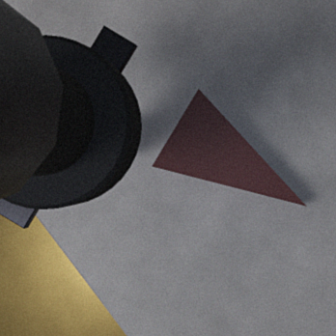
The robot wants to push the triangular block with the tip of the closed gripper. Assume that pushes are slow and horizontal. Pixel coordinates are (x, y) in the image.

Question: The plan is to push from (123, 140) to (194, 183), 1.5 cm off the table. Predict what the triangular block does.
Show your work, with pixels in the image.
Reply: In the image, it goes mostly right.
The center of mass is at (219, 154).
The push's line passes below the center of mass.
Pushing right, below the center of mass, turns it counterclockwise.
Answer: It slides, and turns counterclockwise by about 30° (seen from above).
